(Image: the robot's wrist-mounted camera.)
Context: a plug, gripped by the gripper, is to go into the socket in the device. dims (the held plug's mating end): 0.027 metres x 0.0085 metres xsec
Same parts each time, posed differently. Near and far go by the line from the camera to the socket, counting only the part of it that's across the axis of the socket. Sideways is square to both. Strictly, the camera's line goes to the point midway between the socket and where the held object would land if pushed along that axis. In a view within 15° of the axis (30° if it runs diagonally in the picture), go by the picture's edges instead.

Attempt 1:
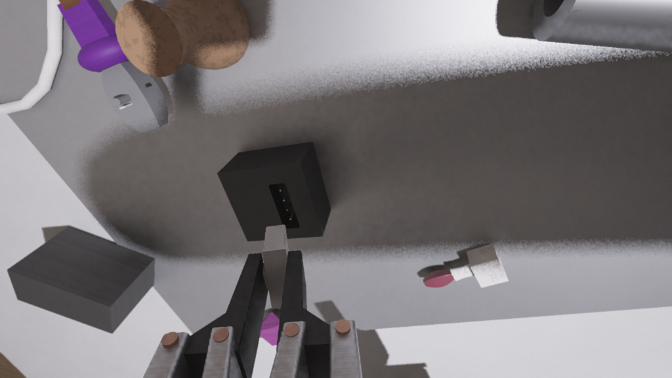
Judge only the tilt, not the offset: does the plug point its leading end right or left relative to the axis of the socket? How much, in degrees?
left, 12°

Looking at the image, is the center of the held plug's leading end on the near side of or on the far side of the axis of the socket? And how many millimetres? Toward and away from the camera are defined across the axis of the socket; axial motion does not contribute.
far side, 4.6 mm

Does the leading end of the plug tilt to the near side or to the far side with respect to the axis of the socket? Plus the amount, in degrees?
far side, 16°

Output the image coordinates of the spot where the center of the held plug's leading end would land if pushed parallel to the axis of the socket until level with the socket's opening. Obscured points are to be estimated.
(294, 219)

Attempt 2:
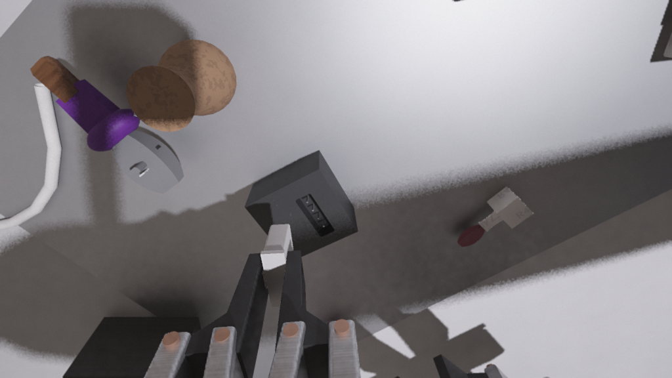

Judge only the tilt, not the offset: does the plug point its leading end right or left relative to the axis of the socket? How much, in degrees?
right, 2°

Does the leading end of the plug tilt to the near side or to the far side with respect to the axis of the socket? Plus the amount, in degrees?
far side, 1°

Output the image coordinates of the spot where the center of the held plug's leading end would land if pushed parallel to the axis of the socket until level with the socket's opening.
(289, 214)

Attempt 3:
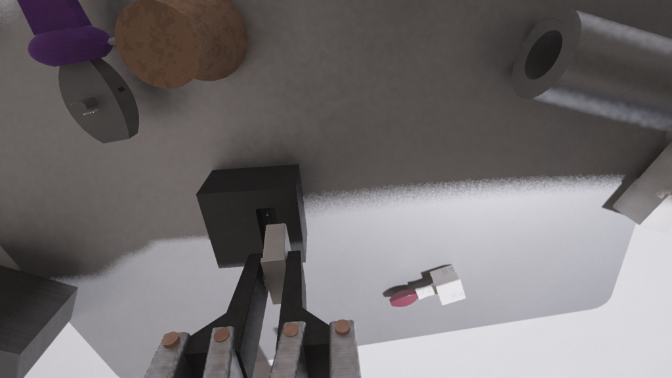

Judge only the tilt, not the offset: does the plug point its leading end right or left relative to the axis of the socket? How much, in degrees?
left, 5°

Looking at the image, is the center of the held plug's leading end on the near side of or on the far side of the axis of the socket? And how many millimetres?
near side, 2.6 mm

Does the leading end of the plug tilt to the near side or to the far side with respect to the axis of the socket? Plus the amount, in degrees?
near side, 8°

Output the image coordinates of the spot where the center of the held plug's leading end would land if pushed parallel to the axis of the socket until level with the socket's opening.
(283, 230)

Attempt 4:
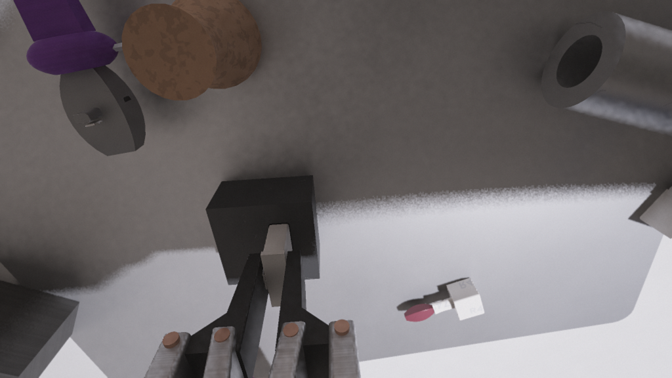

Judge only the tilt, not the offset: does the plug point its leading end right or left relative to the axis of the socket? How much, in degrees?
0°

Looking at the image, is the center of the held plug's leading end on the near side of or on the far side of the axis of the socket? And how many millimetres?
0.0 mm

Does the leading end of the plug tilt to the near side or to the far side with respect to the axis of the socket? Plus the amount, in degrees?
0°

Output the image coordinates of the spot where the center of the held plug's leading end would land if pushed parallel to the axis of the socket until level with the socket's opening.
(282, 247)

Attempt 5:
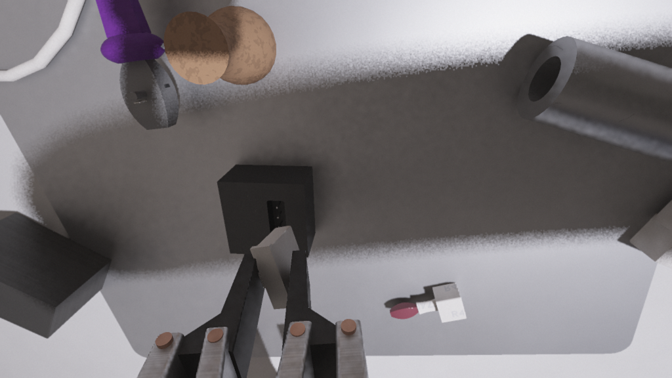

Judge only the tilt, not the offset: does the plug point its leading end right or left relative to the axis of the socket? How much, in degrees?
right, 12°

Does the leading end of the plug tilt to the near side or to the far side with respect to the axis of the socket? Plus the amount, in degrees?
far side, 1°

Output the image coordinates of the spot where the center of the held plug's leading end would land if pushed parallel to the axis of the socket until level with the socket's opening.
(302, 225)

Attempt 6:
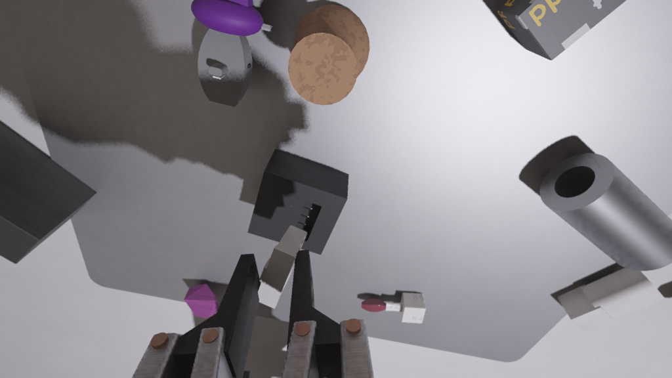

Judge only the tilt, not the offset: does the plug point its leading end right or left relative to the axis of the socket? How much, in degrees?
right, 9°

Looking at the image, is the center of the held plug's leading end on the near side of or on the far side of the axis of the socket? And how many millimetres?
near side, 7.6 mm

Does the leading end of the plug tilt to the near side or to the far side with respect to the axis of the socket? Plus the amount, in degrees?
far side, 10°

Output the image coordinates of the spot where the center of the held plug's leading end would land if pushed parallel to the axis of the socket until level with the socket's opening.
(300, 209)

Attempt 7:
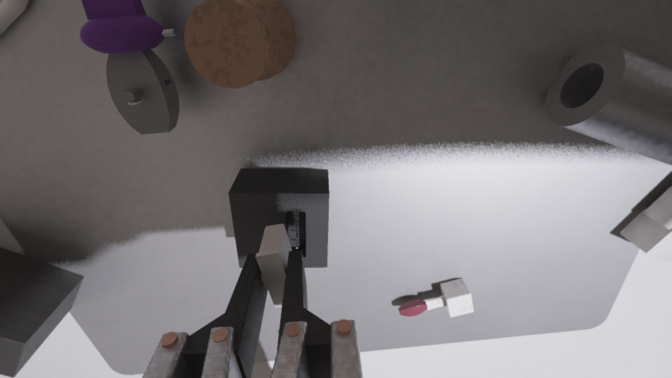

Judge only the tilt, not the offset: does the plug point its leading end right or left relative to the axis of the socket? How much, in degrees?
0°

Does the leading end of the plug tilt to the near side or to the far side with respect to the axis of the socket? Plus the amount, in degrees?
0°

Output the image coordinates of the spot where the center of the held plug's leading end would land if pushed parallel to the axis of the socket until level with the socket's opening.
(284, 235)

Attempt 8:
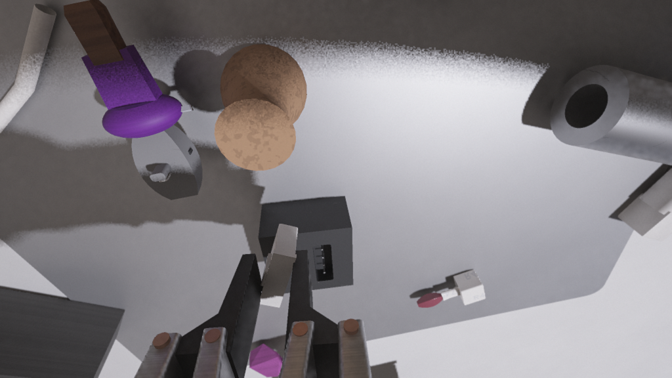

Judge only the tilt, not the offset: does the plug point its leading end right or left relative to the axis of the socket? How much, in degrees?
right, 4°

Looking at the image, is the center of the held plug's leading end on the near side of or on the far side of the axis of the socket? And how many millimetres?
near side, 21.1 mm

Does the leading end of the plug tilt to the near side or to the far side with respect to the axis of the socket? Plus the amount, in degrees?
far side, 7°

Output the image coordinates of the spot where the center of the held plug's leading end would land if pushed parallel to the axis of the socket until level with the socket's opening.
(282, 236)
